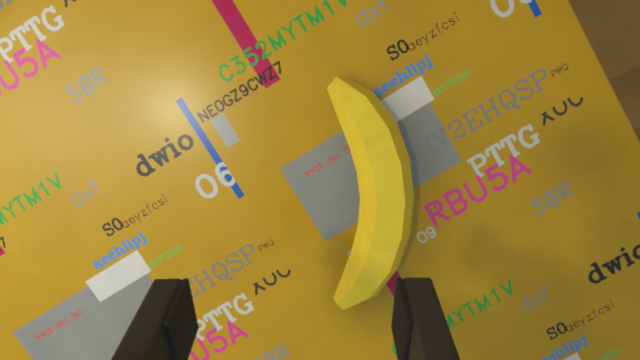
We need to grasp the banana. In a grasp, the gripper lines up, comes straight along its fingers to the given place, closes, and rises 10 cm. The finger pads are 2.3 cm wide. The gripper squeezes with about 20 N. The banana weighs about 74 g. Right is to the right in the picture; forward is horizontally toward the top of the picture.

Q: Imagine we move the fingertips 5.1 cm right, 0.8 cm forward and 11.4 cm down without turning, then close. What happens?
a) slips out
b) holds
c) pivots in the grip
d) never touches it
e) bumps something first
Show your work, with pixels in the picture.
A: Open fingertips: [334, 211] and [443, 210]
Their height above the table: 0.8 cm
Way in: clear.
The fingers overlap it by 2.5 cm from their tips.
Width at the pads: 3.2 cm
Once gripped, the pads press on it about 5° from head-on.
Weight: about 74 g
Center of mass: [375, 197]
The pads can hold that.
Answer: b
